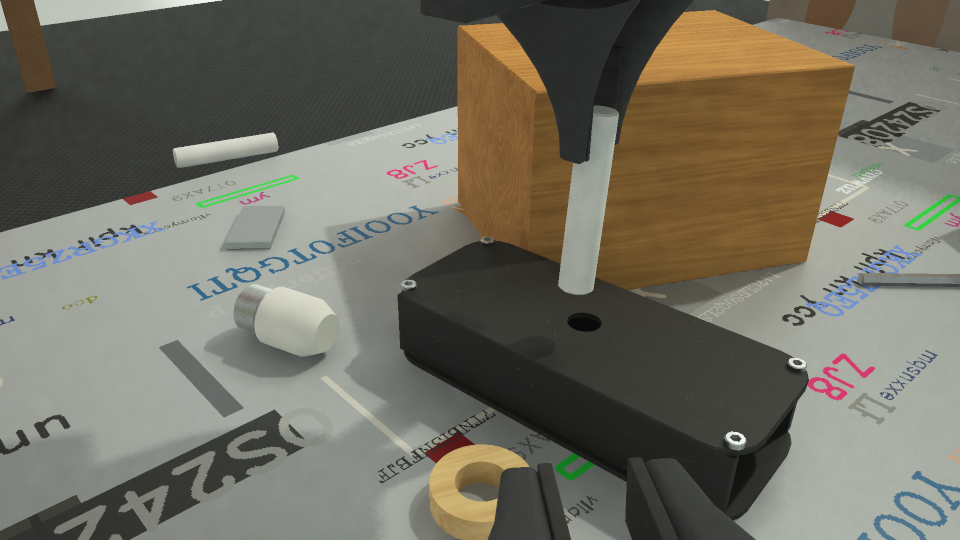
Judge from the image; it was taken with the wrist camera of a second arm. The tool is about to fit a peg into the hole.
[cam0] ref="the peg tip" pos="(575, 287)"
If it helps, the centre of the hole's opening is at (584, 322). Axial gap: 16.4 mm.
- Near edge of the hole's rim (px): (583, 331)
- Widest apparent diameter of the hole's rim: 34 px
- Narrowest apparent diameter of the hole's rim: 19 px
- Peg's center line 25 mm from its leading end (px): (586, 209)
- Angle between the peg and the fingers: 6°
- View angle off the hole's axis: 56°
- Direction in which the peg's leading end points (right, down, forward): [-0.07, 0.90, 0.43]
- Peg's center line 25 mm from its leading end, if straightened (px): (581, 212)
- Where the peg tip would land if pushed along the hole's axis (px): (571, 333)
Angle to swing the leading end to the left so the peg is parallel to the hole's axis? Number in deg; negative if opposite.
-3
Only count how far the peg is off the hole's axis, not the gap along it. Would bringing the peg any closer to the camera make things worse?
Yes
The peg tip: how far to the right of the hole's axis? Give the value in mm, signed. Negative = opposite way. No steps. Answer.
-3.5
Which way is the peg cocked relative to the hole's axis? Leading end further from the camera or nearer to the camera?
Nearer
